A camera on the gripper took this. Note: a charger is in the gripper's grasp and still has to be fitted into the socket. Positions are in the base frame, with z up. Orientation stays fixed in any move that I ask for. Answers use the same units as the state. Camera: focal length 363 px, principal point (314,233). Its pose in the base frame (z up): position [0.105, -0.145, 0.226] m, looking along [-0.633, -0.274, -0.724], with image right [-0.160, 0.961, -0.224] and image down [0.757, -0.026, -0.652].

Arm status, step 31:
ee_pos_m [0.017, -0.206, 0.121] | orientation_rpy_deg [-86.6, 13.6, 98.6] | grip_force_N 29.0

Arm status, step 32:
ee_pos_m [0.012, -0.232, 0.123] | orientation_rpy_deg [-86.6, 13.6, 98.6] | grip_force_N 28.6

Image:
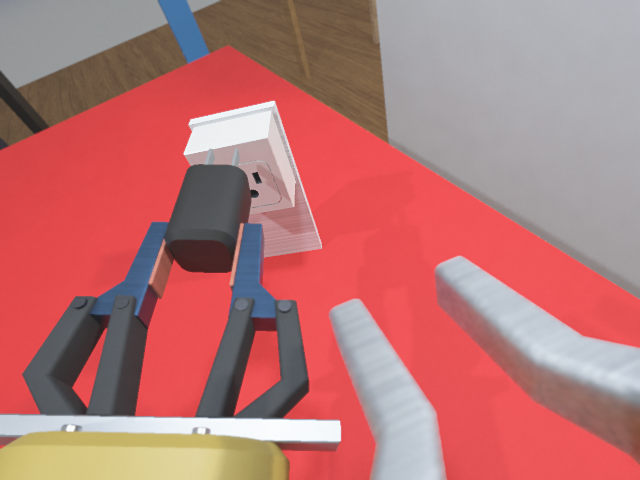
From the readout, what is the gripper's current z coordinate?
0.123 m
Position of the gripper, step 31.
[0.017, -0.206, 0.121]
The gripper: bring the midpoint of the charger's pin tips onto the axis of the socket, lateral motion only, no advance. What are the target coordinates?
[0.012, -0.231, 0.095]
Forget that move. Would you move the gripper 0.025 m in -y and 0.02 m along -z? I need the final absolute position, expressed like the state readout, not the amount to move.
[0.012, -0.257, 0.103]
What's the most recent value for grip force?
28.6 N
